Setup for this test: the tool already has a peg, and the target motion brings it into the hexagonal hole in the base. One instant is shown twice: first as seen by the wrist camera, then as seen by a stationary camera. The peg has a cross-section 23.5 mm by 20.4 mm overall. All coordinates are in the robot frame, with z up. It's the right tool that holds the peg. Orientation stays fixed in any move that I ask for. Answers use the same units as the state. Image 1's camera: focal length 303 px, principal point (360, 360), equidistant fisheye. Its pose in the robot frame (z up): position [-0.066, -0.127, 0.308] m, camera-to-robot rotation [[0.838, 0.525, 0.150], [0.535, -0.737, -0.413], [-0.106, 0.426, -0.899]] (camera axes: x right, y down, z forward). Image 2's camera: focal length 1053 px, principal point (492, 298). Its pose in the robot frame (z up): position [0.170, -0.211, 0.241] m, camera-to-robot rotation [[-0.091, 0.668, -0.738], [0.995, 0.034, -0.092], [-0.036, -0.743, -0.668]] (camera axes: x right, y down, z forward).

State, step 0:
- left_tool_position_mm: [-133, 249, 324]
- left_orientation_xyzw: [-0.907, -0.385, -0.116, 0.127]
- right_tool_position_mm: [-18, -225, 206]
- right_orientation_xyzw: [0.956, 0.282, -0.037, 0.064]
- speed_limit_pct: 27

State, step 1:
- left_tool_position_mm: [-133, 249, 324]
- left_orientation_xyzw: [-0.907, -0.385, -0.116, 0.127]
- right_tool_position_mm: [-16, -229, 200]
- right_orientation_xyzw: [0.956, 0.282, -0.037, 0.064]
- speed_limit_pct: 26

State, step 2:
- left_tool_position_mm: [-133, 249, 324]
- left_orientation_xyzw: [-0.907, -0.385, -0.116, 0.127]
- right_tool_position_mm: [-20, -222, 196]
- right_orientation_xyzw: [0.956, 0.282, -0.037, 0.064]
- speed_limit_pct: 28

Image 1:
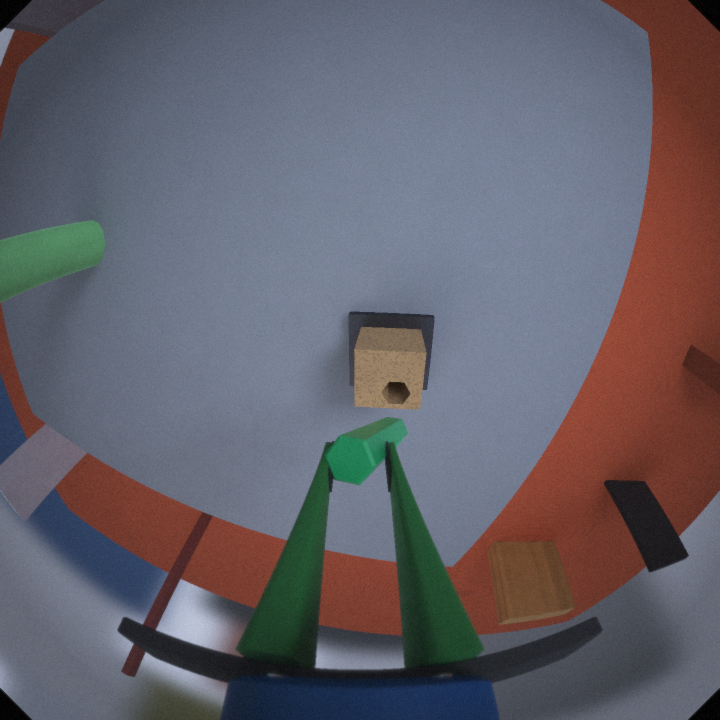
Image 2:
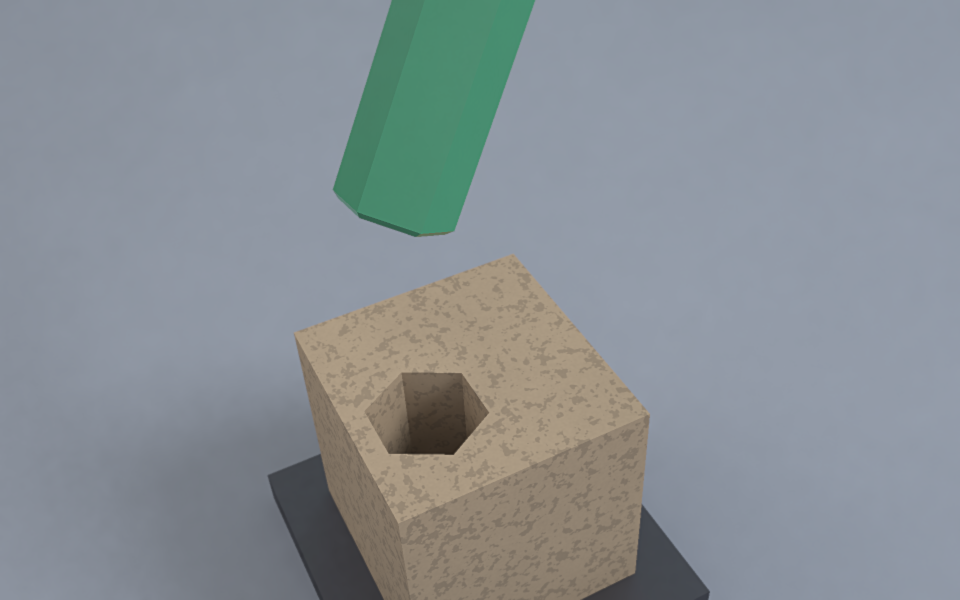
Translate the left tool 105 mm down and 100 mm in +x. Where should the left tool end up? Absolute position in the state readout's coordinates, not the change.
[-33, 249, 219]
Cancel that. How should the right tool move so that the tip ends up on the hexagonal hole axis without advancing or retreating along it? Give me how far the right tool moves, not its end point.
[0, 2, 0]
